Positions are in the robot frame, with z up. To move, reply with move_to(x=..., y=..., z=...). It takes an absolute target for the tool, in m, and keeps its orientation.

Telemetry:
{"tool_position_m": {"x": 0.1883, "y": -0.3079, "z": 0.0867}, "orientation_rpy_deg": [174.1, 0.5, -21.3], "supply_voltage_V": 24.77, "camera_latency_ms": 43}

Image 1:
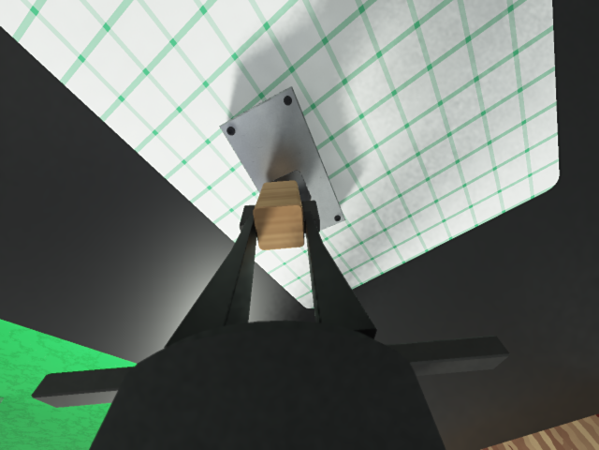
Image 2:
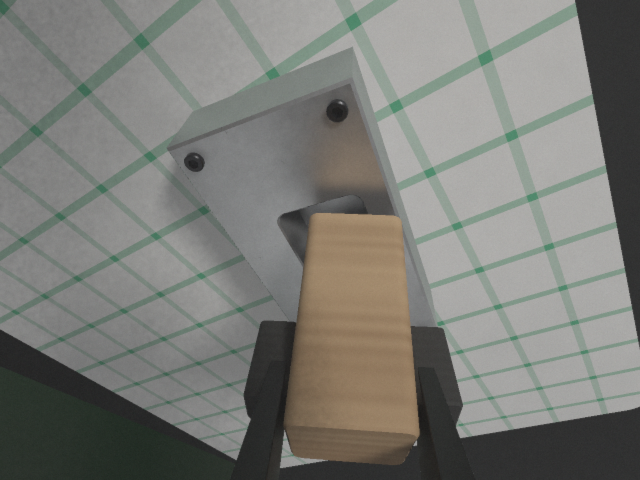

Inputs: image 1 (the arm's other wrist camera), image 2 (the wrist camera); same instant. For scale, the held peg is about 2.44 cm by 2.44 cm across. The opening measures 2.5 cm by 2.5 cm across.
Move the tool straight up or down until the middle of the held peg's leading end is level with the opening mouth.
move_to(x=0.1883, y=-0.3079, z=0.0821)
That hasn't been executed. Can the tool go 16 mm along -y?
move_to(x=0.1883, y=-0.3239, z=0.0867)
